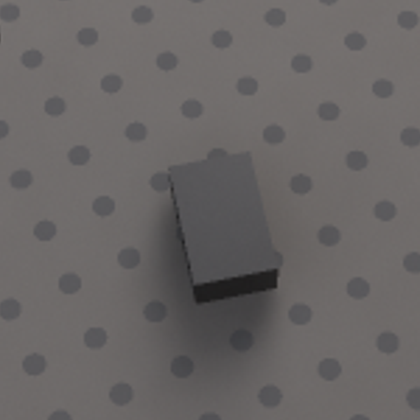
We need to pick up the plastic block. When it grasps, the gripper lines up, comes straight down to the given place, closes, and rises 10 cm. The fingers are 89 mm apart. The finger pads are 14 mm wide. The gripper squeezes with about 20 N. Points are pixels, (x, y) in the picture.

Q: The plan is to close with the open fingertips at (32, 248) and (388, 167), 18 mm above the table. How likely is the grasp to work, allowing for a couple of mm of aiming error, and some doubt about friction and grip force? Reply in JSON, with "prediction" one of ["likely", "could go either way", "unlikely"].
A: {"prediction": "unlikely"}
